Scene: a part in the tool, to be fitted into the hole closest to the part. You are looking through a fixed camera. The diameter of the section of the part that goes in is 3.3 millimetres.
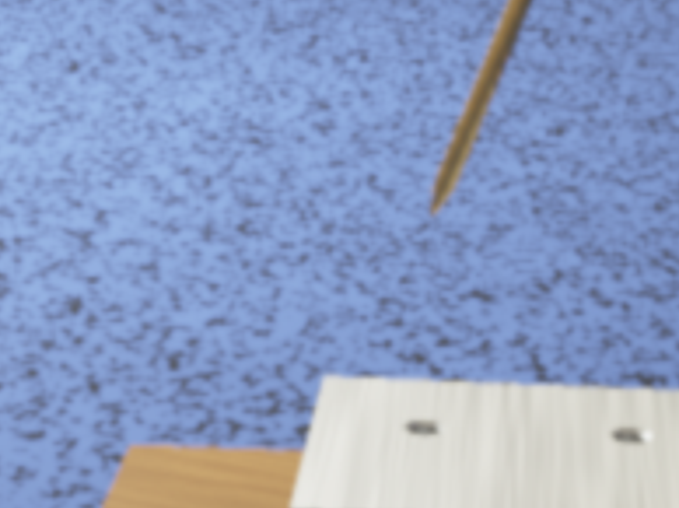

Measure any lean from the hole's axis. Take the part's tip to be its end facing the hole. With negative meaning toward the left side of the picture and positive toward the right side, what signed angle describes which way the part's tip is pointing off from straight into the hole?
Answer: -20°

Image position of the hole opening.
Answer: (424, 427)

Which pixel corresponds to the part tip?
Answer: (431, 216)

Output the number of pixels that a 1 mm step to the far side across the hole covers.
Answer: 2.5

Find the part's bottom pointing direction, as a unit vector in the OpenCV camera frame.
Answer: [-0.40, 0.85, 0.35]

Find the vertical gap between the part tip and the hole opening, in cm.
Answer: 3.26

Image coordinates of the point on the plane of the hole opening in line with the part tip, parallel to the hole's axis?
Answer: (427, 421)
